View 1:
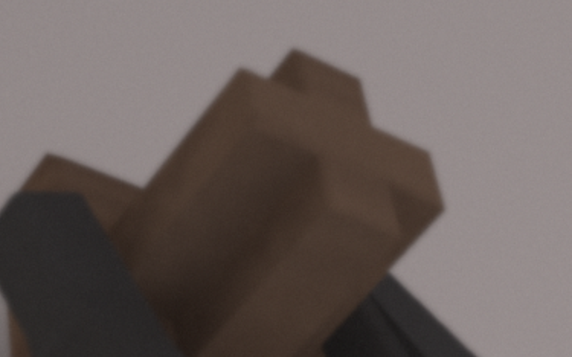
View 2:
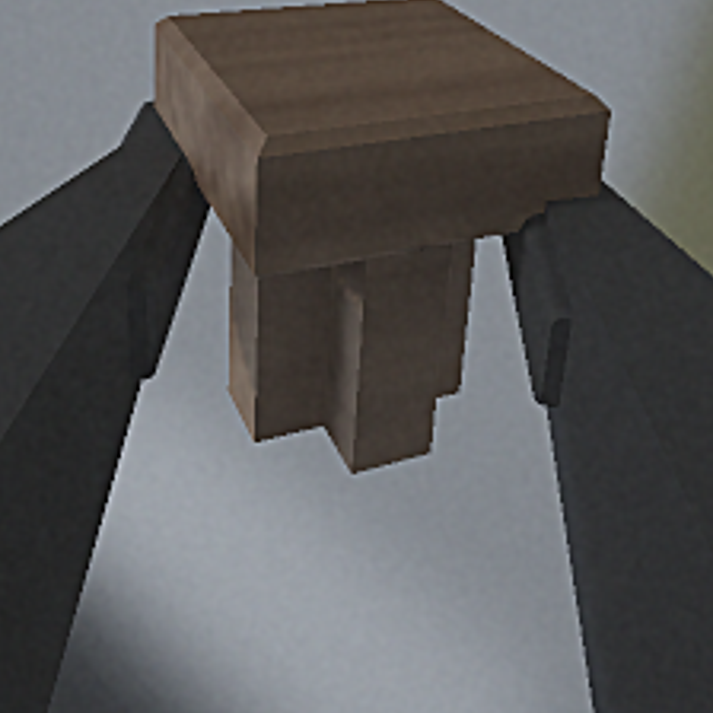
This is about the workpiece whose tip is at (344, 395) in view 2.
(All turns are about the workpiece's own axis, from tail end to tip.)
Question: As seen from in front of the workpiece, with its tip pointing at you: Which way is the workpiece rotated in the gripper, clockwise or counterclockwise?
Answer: Clockwise
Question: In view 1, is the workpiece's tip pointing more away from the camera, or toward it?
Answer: Toward
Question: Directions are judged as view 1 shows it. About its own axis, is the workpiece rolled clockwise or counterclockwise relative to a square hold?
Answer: Clockwise
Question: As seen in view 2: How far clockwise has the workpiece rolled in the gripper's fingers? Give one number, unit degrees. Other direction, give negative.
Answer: -25
